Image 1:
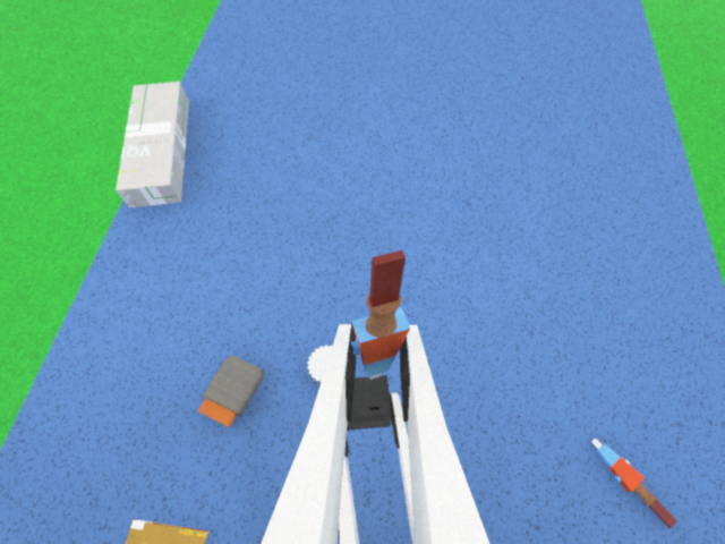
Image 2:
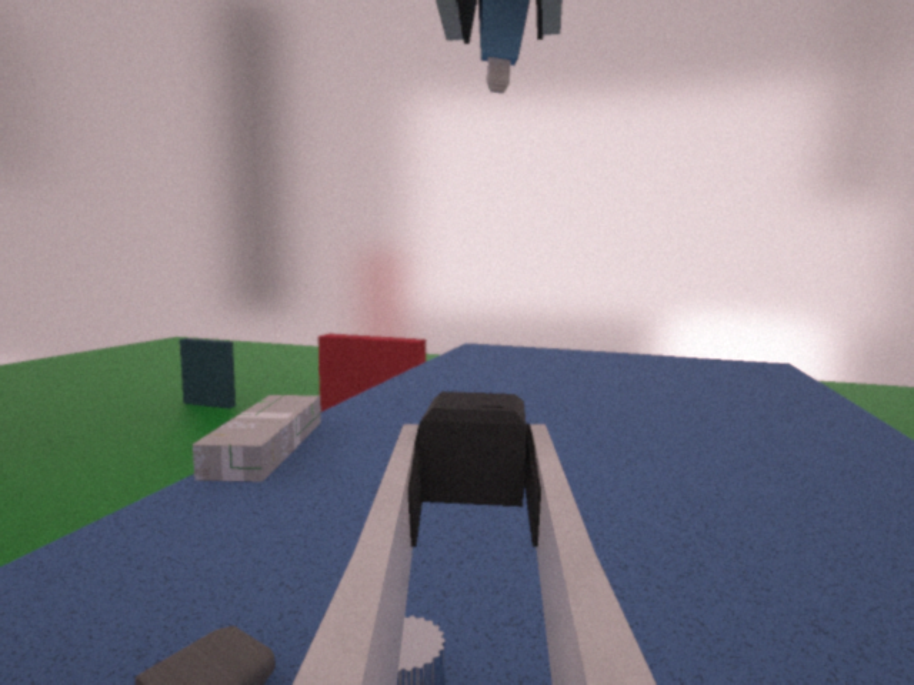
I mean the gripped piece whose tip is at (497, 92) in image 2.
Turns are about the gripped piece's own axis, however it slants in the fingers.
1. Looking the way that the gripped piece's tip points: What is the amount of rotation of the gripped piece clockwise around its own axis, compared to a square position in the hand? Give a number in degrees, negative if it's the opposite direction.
-20
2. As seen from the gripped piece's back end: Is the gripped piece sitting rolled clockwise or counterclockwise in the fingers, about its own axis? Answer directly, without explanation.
Counterclockwise
